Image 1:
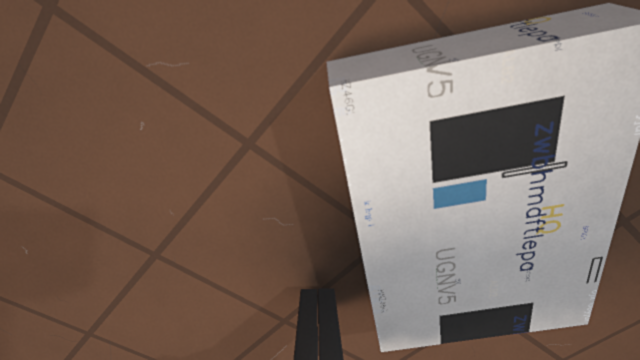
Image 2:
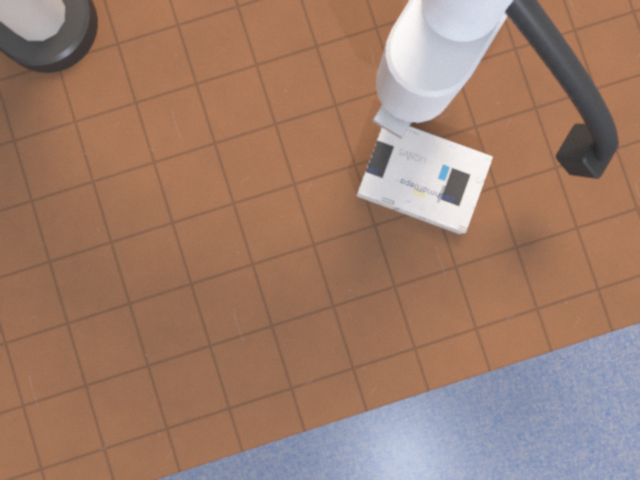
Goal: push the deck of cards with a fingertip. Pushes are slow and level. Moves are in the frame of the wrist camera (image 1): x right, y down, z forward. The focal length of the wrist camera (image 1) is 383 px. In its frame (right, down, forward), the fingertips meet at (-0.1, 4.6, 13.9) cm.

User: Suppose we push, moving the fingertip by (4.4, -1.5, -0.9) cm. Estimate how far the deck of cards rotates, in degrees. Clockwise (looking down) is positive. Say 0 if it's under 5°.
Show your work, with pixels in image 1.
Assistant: The push goes from (317, 306) to (448, 269).
In image 1, it goes mostly right.
The center of mass is at (473, 209). Projected to the push's height, it's at (470, 204).
The push's line passes below the center of mass.
Pushing right, below the center of mass, turns it counterclockwise.
Answer: -22
